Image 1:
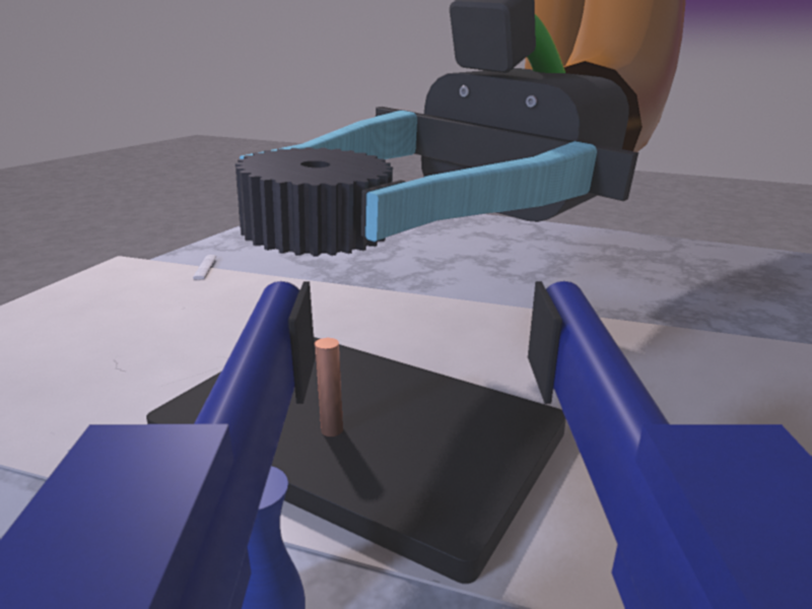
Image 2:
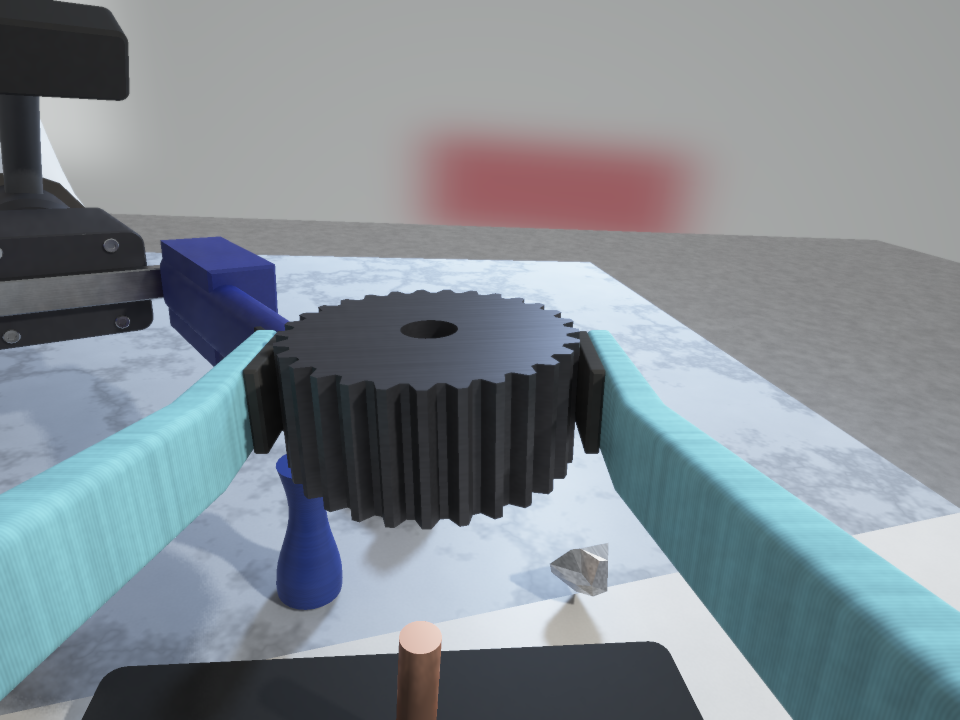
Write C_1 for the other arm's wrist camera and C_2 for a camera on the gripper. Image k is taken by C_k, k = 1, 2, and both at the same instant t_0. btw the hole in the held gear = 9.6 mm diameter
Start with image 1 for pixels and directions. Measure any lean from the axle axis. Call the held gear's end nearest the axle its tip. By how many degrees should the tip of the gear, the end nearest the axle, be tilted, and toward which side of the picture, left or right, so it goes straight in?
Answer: 3° to the right
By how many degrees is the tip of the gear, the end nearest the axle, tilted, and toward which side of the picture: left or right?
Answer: 3° to the left
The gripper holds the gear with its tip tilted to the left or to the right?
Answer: The tip is tilted to the left.
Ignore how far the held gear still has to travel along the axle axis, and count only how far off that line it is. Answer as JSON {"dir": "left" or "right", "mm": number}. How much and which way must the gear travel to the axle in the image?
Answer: {"dir": "right", "mm": 1}
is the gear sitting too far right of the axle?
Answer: no
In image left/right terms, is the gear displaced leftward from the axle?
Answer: Yes
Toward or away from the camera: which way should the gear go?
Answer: Away from the camera
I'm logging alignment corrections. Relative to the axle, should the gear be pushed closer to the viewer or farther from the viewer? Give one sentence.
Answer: It should be pushed farther from the viewer.
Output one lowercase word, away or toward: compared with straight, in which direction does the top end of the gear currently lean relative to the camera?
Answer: toward
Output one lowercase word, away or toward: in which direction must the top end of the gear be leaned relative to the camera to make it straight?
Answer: away
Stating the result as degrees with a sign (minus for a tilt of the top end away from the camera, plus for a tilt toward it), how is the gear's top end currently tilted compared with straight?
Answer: +3°
